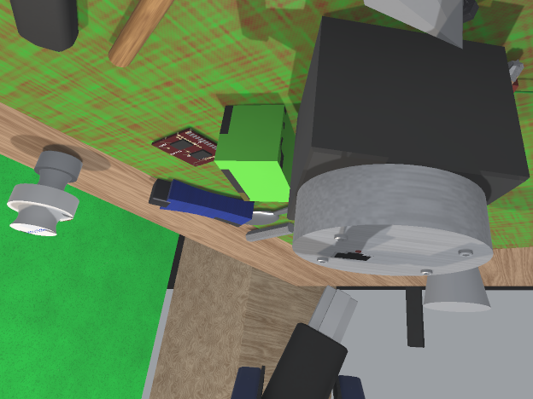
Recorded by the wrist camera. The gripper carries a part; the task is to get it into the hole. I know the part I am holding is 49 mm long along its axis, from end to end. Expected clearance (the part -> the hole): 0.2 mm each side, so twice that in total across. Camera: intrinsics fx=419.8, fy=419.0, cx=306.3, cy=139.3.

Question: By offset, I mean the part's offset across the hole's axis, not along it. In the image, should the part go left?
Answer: No
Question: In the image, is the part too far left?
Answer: Yes
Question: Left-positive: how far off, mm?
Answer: 3.4 mm
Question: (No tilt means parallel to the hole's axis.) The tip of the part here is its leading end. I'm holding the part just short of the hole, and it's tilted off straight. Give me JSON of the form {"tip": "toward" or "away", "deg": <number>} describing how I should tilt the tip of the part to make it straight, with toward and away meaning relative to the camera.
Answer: {"tip": "toward", "deg": 4}
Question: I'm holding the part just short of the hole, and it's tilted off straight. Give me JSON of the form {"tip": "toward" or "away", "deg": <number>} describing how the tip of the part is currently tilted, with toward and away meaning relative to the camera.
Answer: {"tip": "away", "deg": 4}
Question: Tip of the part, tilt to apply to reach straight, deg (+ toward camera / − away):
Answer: 4°
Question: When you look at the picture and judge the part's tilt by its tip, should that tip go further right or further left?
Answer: The tip should go further left.
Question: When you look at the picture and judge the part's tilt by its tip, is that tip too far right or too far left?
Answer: The tip is too far right.
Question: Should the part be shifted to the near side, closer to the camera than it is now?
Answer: Yes
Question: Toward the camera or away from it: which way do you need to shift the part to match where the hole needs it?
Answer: Toward
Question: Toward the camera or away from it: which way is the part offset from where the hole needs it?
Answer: Away
